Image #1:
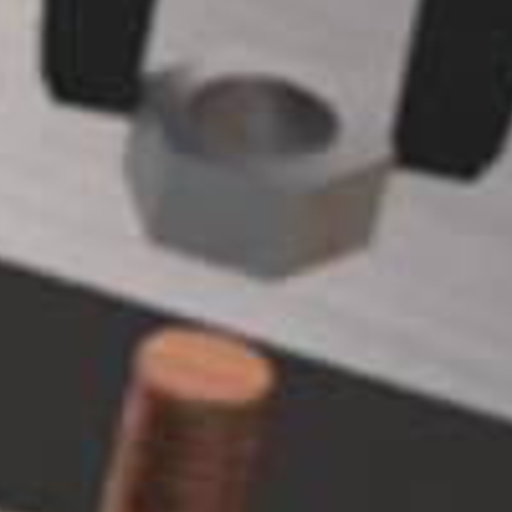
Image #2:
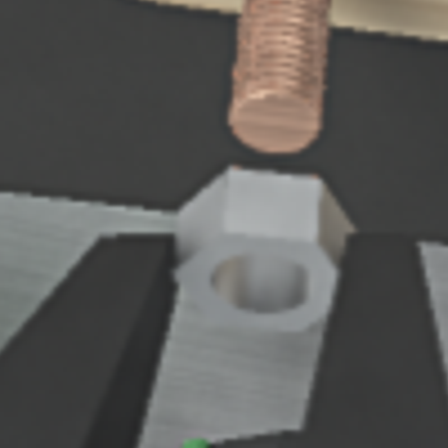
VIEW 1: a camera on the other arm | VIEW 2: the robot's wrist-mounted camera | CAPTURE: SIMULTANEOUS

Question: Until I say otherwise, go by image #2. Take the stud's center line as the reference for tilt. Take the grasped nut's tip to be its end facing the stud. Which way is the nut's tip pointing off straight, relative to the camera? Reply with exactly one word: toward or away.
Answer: toward

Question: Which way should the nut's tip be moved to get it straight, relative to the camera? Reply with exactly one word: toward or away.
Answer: away

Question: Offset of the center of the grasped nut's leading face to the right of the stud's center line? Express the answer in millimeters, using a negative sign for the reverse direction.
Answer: 0

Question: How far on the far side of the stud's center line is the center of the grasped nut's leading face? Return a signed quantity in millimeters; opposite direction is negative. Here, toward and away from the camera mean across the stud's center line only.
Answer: 0

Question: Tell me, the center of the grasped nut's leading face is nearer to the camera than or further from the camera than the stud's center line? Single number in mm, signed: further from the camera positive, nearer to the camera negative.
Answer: 0
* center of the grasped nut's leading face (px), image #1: (242, 212)
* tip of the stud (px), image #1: (205, 364)
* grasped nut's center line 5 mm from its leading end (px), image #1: (265, 117)
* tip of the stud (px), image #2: (275, 124)
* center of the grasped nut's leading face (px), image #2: (268, 217)
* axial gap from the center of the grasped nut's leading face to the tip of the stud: 8 mm
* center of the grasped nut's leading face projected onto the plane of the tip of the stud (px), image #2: (277, 123)
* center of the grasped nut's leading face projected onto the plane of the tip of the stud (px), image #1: (207, 364)

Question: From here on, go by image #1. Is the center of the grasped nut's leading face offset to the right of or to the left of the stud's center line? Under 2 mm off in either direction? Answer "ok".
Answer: ok
